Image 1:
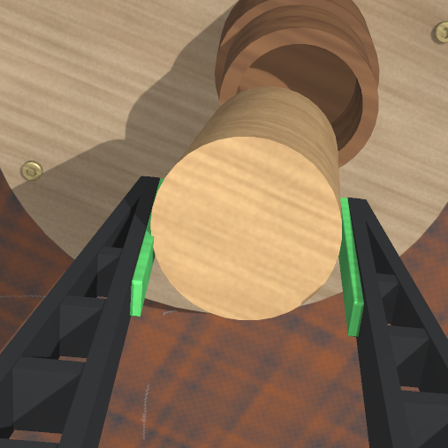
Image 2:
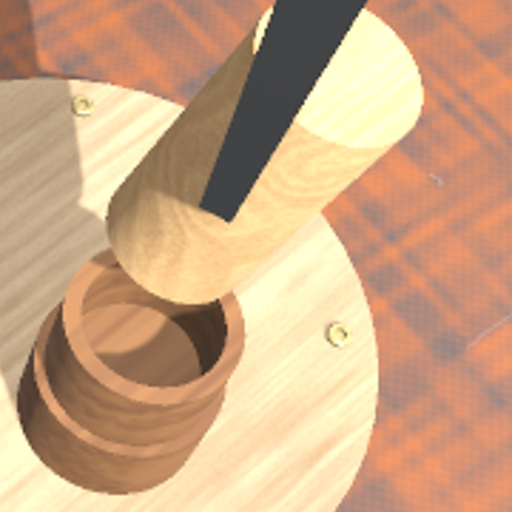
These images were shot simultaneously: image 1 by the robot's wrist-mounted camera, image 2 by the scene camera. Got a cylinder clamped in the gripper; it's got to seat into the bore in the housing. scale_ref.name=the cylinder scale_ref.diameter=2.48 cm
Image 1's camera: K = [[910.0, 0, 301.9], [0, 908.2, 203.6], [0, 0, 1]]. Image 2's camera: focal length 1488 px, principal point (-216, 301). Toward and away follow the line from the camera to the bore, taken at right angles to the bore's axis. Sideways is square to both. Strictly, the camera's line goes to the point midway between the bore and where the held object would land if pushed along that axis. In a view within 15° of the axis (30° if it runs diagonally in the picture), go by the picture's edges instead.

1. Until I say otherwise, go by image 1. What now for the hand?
Tilt the cylinder's tail end 3° right and 11° away from the camera, pivoting on its tip. Move the cylinder 5.8 mm right and 2.6 mm toward the camera. Then push it straight in.
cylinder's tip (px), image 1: (269, 154)
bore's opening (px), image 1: (299, 106)
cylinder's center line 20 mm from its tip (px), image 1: (261, 179)
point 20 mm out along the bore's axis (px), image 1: (301, 144)
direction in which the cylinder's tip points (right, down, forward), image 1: [0.03, -0.25, 0.97]
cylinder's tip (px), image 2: (176, 236)
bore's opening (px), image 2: (153, 321)
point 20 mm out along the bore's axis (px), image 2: (183, 264)
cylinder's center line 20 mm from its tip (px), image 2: (235, 175)
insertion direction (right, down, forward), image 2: [-0.02, 0.47, 0.88]
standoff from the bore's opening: 18.3 mm
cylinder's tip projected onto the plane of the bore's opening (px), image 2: (150, 288)
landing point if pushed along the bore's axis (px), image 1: (270, 119)
